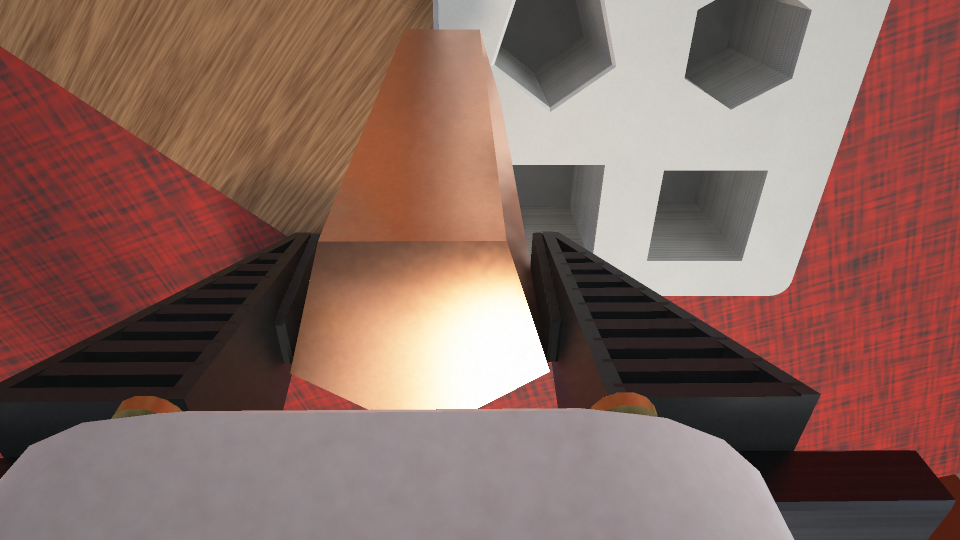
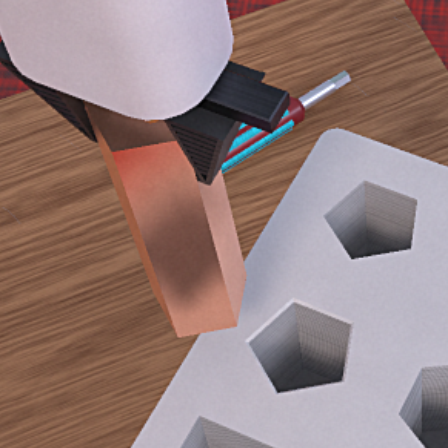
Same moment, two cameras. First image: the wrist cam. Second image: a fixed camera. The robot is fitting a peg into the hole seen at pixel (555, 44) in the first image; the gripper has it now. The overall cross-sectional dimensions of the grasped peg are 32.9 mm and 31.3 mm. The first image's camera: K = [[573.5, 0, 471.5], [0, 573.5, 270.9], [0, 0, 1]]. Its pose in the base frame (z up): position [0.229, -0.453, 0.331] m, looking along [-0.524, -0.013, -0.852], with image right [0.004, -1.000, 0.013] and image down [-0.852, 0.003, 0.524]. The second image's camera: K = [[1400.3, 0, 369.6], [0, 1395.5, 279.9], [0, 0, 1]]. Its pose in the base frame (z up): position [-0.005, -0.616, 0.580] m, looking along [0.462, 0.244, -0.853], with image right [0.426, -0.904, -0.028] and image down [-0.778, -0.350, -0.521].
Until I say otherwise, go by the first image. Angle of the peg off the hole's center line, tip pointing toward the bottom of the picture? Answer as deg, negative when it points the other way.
-2.2

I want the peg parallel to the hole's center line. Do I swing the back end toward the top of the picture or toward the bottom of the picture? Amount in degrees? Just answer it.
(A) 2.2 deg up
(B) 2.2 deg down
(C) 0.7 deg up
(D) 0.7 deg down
A

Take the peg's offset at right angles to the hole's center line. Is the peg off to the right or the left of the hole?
It's off to the left.

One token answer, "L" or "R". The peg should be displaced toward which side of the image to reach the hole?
R

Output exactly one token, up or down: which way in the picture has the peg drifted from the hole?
down
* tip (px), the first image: (443, 81)
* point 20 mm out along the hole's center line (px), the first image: (564, 58)
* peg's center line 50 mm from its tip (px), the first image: (436, 148)
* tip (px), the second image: (202, 297)
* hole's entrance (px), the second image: (302, 346)
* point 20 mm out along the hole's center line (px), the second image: (298, 318)
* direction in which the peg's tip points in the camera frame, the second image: [0.04, 0.49, 0.87]
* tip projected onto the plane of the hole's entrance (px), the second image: (209, 326)
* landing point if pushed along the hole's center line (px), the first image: (445, 65)
